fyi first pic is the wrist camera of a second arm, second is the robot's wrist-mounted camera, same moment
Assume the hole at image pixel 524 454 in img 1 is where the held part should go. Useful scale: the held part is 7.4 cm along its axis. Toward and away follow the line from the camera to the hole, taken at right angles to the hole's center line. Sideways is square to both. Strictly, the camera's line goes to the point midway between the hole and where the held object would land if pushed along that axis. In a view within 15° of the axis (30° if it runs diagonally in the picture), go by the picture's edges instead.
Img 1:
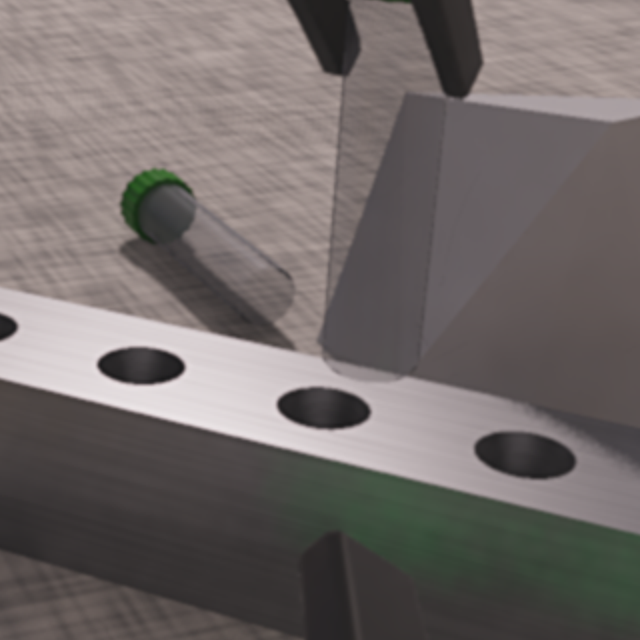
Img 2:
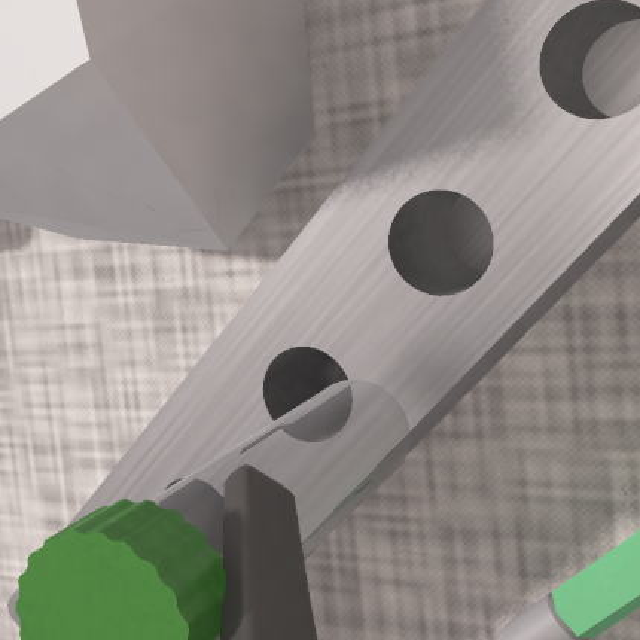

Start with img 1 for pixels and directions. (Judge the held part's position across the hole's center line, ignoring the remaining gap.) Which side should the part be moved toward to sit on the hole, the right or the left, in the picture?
right

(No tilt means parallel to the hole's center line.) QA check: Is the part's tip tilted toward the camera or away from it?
The tip is tilted 3° away from the camera.

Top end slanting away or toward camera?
toward

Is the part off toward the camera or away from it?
toward
